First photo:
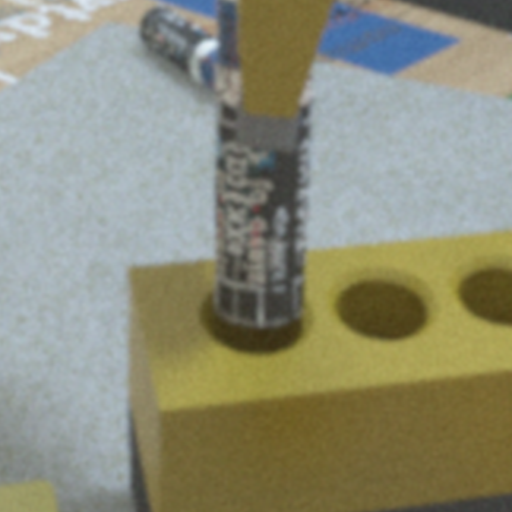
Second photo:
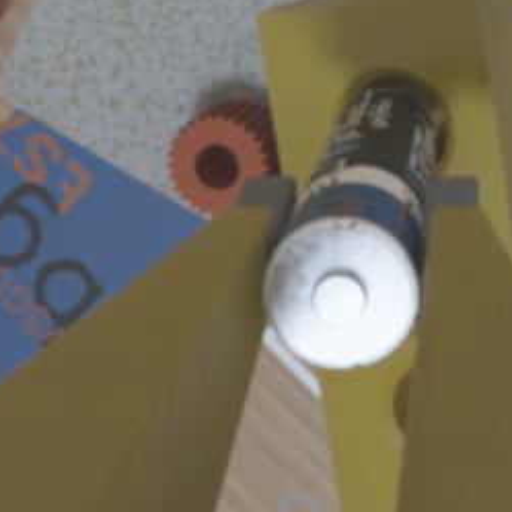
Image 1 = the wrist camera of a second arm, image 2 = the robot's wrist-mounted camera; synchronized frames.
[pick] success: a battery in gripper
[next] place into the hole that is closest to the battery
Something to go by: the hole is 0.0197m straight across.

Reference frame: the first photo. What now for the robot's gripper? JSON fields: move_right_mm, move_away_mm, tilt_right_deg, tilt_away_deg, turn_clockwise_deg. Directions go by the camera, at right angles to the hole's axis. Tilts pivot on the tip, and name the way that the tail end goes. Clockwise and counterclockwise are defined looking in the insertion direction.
{"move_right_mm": -0.4, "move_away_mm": 0.3, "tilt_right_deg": 3, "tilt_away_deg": -17, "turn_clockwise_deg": 0}
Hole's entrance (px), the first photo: (256, 315)
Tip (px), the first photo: (259, 307)
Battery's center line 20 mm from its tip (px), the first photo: (261, 215)
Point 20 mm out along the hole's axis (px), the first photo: (262, 240)
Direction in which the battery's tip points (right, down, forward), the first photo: [-0.02, 0.91, 0.42]
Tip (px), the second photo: (385, 138)
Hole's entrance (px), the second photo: (392, 132)
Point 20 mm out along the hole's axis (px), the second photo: (347, 167)
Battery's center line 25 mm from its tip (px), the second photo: (372, 184)
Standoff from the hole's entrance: 2.6 mm
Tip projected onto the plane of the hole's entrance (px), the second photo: (390, 134)
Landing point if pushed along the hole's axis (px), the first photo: (258, 316)
